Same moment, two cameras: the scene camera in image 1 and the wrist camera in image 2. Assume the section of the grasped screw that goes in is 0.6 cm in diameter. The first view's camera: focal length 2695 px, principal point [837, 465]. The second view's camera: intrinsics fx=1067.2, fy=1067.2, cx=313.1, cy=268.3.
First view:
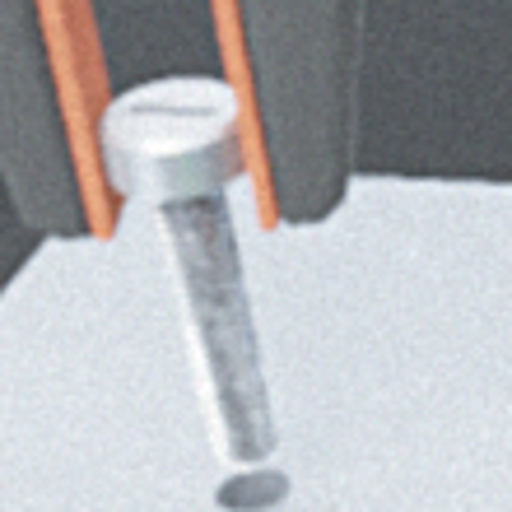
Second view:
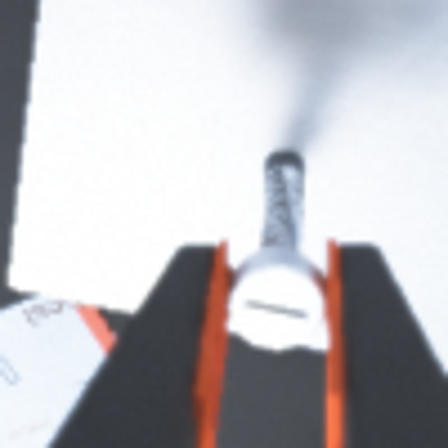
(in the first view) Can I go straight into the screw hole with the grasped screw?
Yes. It's lined up and straight, so push it straight in.
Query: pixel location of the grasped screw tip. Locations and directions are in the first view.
[244, 453]
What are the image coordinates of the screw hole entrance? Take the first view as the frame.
[253, 490]
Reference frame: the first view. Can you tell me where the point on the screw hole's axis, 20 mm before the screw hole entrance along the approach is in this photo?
[209, 288]
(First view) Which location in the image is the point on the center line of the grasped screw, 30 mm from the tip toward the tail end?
[176, 134]
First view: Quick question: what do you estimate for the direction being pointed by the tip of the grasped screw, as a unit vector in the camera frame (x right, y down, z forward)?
[0.05, 0.82, 0.57]
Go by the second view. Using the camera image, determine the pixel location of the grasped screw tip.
[283, 184]
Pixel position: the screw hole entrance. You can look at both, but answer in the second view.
[284, 169]
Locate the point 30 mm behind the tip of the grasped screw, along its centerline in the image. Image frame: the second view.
[277, 299]
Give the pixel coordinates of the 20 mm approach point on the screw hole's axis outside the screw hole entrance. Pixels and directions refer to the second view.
[279, 240]
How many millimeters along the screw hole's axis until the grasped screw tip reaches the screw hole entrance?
4.0 mm
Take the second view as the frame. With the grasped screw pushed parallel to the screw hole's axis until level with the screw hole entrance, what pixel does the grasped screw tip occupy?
[284, 171]
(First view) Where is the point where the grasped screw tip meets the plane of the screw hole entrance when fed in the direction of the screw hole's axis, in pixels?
[253, 491]
